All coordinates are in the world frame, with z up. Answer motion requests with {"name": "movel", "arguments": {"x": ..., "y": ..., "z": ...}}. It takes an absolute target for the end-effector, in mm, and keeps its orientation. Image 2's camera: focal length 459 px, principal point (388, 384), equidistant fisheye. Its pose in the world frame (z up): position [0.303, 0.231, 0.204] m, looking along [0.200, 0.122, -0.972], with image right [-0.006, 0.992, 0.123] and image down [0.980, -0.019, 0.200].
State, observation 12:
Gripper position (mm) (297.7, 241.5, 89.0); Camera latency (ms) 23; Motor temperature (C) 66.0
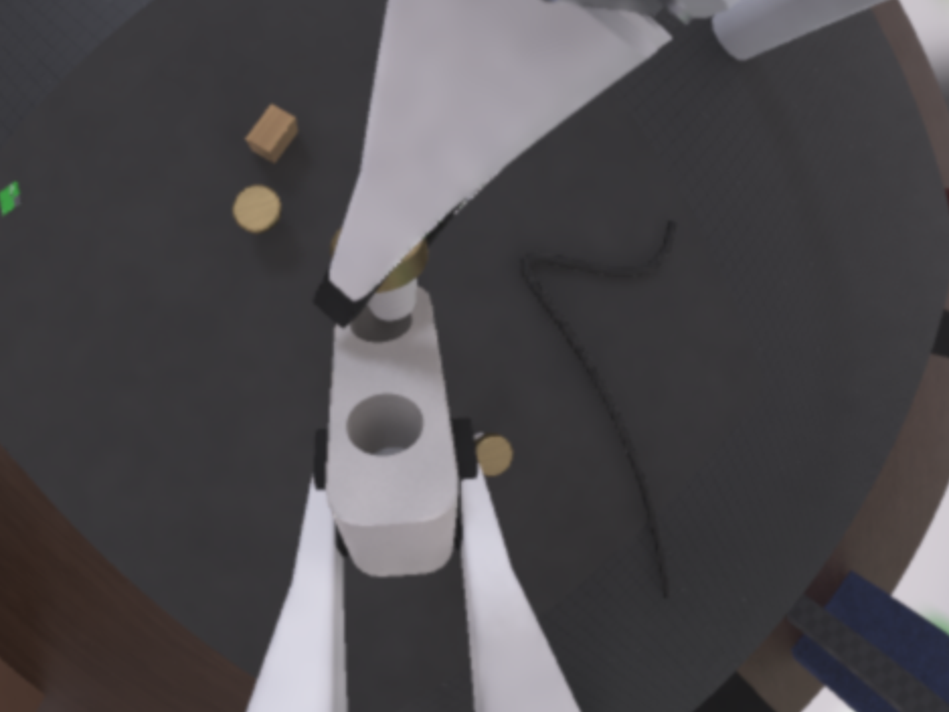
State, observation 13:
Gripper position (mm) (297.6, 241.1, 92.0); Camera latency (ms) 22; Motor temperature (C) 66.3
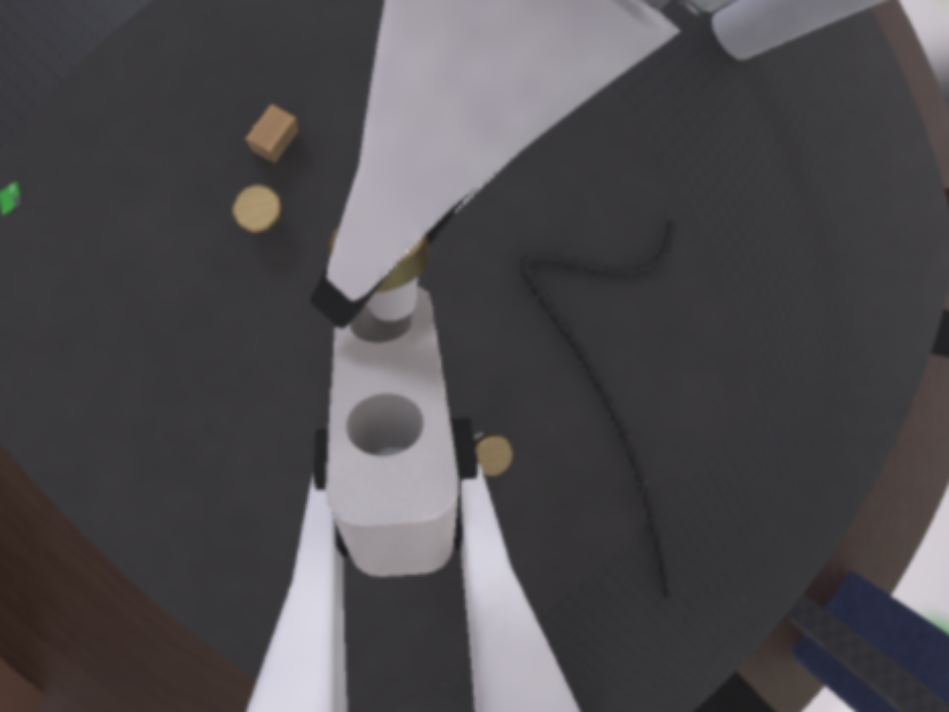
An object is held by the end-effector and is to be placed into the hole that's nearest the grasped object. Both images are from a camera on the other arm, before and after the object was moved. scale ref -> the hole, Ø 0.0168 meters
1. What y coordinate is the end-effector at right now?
241.1 mm

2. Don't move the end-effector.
{"name": "movel", "arguments": {"x": 297.6, "y": 241.1, "z": 92.0}}
